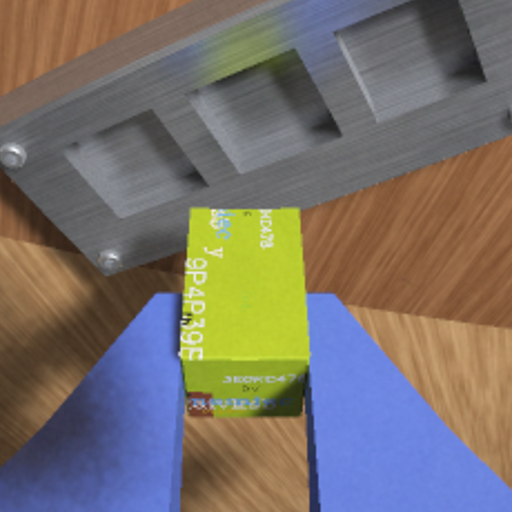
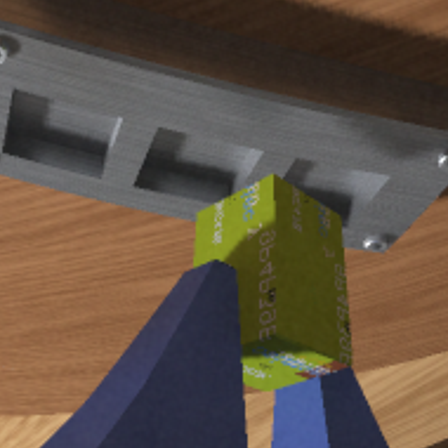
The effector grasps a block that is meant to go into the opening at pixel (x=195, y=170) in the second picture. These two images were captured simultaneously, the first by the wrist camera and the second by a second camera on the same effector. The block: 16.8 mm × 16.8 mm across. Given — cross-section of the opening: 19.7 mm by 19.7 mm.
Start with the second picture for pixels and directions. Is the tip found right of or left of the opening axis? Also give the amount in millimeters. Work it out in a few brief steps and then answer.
Tip at (269, 213), opening at (195, 170)
Gap along the axis ≈ 14.8 mm
Pushed straight in, it lands at (267, 144)
Its miss has a component of 71.1 px right
Scale that way ≈ 5.5 px/mm
Offset = 71.1 / 5.5 = 12.9 mm
Final answer: right, 12.9 mm
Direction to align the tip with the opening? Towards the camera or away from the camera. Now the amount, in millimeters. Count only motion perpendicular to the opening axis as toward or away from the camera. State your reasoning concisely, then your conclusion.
The second picture: tip at (269, 213), opening at (195, 170)
The first picture: tip at (244, 243), opening at (265, 115)
Let g be the gap along the axis, d the offset away from the second picture's camera, and s the offset to the right in the second picture
s ≈ 12.9 mm
In the second picture it looks 6.6 mm out along the axis: 0.8 g + 0.59 d - 0.03 s = 6.6
In the first picture it looks 20.8 mm out along the axis: 0.61 g - 0.57 d + 0.55 s = 20.8
Solving: g = 14.8 mm, d = -8.2 mm
Final answer: away, 8.2 mm
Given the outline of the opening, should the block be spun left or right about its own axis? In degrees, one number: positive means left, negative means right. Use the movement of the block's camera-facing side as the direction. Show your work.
Across its tip, its midline runs from (232, 231) to (308, 193)
Matched to the opening, that would run from (251, 237) to (288, 186)
So it's rolled about 27° right
Final answer: 27
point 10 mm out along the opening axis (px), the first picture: (266, 155)
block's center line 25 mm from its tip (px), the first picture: (244, 374)
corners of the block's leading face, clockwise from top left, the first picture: (190, 206), (298, 206), (293, 275), (196, 275)
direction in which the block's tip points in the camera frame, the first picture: [0.00, -0.65, 0.76]
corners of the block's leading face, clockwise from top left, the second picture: (197, 211), (273, 171), (340, 214), (265, 249)
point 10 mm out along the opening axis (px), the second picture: (193, 214)
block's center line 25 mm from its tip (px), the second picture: (270, 350)
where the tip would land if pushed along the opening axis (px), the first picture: (245, 181)
